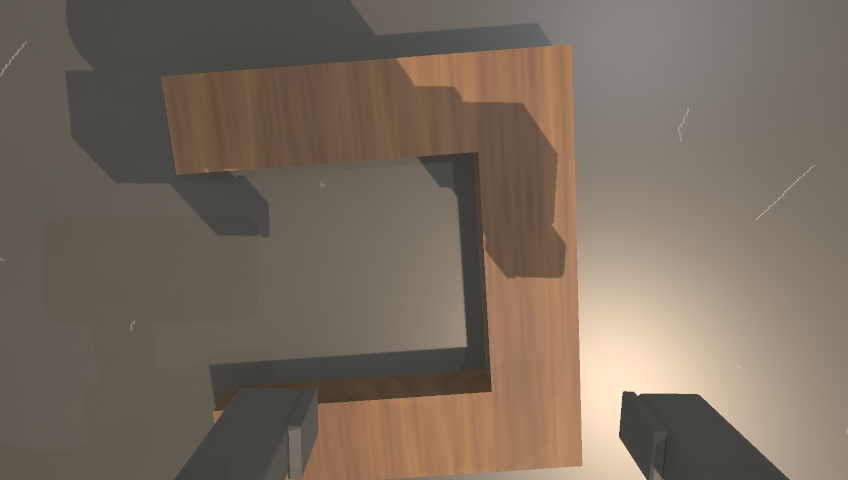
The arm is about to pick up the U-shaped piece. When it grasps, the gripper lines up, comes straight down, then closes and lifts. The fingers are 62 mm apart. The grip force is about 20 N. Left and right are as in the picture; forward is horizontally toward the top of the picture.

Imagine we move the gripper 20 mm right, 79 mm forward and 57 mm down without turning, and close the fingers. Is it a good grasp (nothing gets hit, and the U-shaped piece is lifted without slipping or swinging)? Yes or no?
No

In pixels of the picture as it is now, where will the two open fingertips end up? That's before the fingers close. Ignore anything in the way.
(419, 48) and (640, 51)

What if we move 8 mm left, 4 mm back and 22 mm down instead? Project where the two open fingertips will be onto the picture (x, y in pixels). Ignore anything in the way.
(301, 382) and (553, 385)

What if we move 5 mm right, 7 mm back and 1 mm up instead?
(340, 445) and (642, 449)
